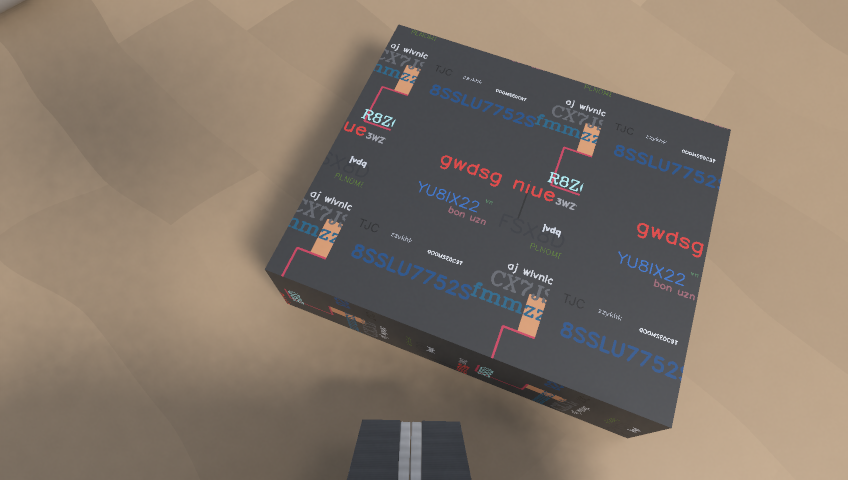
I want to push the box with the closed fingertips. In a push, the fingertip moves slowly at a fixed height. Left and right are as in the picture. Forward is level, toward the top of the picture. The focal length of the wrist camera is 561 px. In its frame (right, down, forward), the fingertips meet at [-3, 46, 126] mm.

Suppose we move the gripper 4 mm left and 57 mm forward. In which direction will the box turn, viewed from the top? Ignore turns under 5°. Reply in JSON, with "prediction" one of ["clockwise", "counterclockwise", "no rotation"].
{"prediction": "clockwise"}
